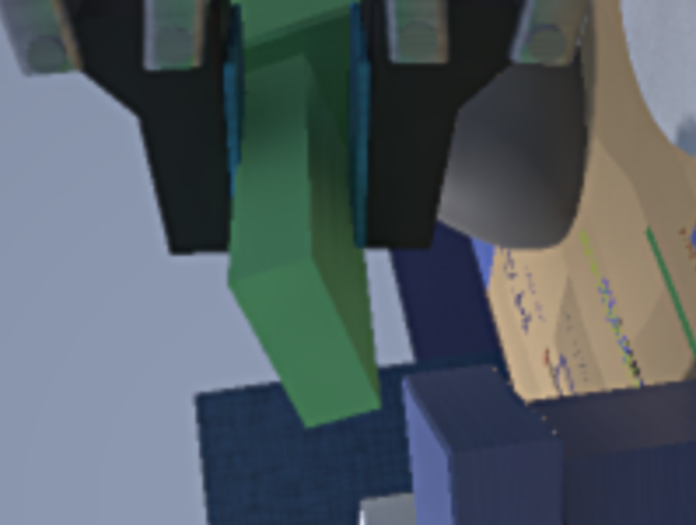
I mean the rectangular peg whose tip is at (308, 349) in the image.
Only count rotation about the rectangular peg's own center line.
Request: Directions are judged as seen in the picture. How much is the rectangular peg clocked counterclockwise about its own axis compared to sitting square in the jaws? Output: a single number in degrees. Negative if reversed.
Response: +20.0
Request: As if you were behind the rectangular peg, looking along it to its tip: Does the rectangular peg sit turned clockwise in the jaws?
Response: Yes
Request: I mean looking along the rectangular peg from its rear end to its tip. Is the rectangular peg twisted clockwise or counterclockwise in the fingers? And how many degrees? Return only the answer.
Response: Clockwise, 20.0°
